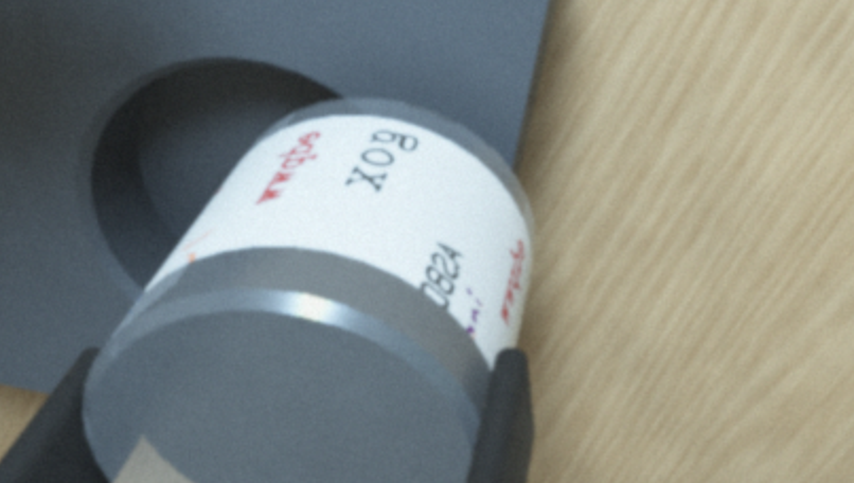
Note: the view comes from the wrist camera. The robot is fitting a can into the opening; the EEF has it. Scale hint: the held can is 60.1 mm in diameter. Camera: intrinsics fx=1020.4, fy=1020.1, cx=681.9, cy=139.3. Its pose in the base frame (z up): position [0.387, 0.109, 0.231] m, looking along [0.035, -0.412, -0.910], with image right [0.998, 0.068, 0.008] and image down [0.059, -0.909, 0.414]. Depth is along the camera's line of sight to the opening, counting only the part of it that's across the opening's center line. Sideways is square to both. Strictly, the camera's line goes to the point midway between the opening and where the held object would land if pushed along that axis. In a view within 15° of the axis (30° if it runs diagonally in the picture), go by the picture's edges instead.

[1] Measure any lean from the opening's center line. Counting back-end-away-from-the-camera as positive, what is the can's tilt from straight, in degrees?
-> 4 degrees
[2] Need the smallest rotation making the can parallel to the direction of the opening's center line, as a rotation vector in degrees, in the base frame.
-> [-5, 0, 0]
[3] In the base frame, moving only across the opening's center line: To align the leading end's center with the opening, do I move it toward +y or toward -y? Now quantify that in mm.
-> -y, 2.8 mm
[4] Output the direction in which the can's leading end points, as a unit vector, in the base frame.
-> [0.00, 0.09, -1.00]
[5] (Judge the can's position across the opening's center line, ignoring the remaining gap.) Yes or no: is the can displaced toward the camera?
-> Yes
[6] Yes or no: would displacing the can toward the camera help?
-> No
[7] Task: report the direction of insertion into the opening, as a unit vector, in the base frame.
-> [0.00, 0.00, -1.00]
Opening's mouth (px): x=251, y=218
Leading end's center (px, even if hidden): x=388, y=225
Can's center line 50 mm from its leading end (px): x=309, y=402
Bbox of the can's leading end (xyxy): [247, 103, 526, 332]
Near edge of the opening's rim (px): x=326, y=96
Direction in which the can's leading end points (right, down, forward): [0.00, -0.49, 0.87]
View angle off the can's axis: 37 degrees
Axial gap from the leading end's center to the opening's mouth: 4.8 mm
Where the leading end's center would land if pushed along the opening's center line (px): x=394, y=214
